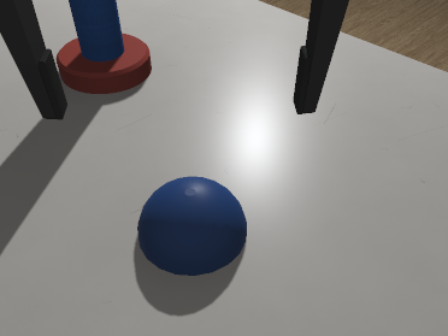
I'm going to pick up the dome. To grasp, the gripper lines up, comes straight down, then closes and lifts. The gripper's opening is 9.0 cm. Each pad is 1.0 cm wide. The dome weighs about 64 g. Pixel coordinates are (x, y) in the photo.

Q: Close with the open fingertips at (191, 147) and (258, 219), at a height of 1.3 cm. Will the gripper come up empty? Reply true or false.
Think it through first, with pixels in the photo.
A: Way in: clear.
The fingers overlap it by 0.7 cm from their tips.
They only catch its edge, so the first finger pushes it aside.
Answer: true
